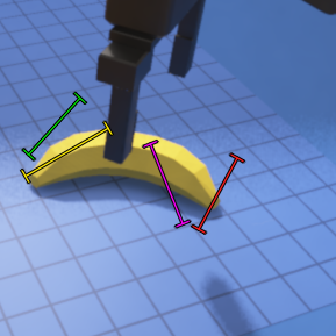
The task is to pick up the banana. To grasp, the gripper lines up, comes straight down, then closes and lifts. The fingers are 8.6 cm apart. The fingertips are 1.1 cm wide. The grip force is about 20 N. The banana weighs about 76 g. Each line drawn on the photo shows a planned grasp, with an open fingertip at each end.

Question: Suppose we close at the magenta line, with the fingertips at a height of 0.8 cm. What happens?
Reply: It's held firmly, and lifts cleanly.
